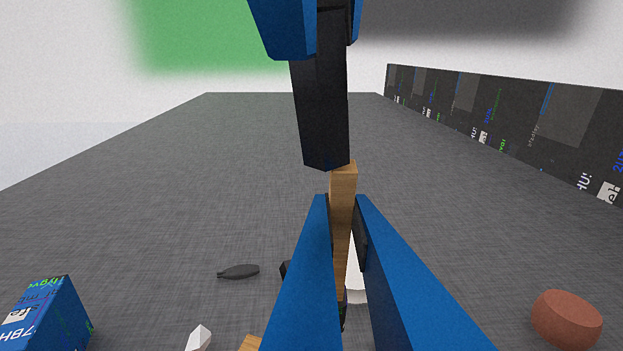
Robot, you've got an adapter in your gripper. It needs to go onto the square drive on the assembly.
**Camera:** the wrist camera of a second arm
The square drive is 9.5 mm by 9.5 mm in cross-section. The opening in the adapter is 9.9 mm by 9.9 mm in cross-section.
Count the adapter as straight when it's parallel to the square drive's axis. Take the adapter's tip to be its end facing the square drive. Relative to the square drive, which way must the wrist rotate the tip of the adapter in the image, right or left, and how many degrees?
Left, 6 degrees

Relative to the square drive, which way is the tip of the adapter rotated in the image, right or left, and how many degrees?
Right, 6 degrees

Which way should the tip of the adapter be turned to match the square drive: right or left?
Left

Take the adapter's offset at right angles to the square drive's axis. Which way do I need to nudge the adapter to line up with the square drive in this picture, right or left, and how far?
Right, 6 mm

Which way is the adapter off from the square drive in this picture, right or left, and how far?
Left, 6 mm

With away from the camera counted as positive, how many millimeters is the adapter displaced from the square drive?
2 mm

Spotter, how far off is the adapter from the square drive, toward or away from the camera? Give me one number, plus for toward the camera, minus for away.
-2 mm

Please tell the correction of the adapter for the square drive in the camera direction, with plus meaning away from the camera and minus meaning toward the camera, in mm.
-2 mm
